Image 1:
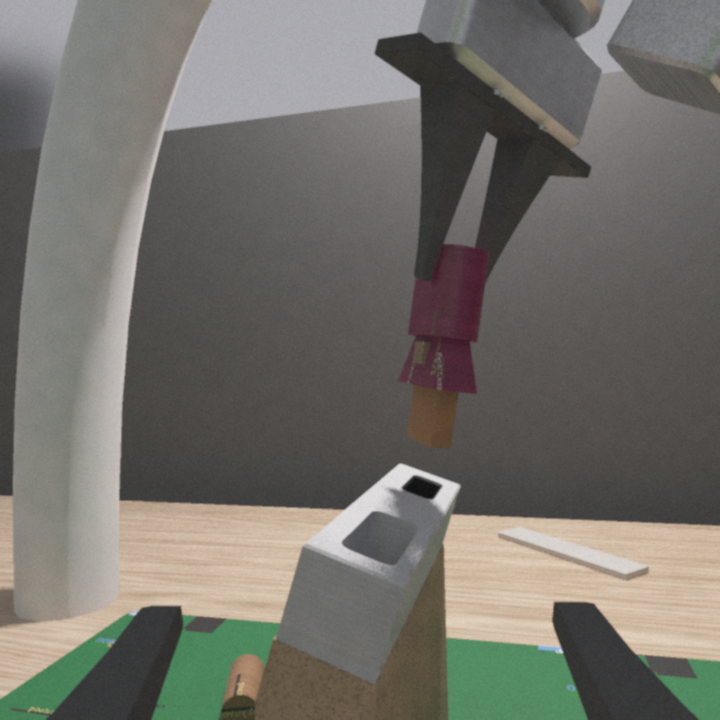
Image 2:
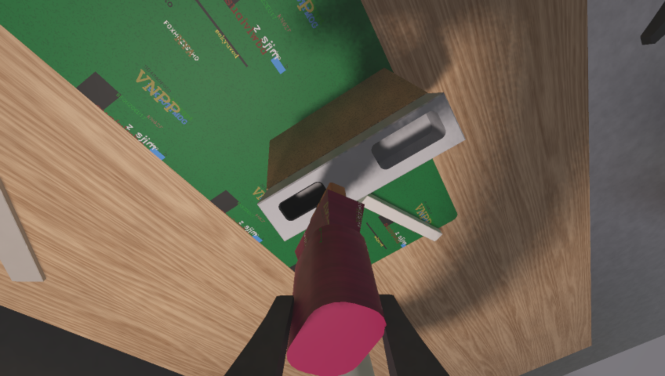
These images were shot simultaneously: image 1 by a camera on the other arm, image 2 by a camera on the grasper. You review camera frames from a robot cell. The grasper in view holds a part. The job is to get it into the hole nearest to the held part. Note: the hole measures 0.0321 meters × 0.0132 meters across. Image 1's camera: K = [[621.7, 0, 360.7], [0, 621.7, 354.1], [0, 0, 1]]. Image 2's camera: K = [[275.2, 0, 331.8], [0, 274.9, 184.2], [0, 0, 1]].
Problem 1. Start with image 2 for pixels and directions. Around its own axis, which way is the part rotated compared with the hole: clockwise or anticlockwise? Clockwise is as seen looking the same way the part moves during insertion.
Anticlockwise
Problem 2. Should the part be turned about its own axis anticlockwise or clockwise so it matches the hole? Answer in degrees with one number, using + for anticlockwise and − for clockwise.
-33
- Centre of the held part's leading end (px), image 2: (326, 203)
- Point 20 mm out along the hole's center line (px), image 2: (300, 213)
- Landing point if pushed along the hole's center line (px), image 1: (412, 493)
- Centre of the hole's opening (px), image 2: (304, 201)
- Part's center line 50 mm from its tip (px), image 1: (443, 326)
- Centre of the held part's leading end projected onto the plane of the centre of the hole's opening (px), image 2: (327, 190)
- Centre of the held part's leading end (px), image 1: (427, 442)
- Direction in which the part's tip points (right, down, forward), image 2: [-0.05, -0.45, 0.89]
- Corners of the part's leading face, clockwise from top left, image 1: (406, 436), (424, 438), (450, 449), (431, 447)
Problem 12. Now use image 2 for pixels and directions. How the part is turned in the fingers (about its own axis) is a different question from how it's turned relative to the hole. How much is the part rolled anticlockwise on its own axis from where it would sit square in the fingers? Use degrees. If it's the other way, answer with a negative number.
-26
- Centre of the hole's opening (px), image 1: (422, 486)
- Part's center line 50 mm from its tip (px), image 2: (330, 266)
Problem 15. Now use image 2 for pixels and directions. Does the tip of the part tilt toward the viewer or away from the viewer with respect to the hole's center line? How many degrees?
Toward, 9°
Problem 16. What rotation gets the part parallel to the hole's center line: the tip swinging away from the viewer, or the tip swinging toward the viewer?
Away
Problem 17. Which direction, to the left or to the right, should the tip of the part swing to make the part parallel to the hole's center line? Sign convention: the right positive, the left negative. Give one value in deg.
+4
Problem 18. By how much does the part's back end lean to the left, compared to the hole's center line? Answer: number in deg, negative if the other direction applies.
-4
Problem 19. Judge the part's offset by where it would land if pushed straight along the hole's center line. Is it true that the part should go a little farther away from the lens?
Yes
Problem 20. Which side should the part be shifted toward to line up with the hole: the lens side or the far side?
the far side
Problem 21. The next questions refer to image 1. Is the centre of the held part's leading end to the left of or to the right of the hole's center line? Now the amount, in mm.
Left, 3.6 mm
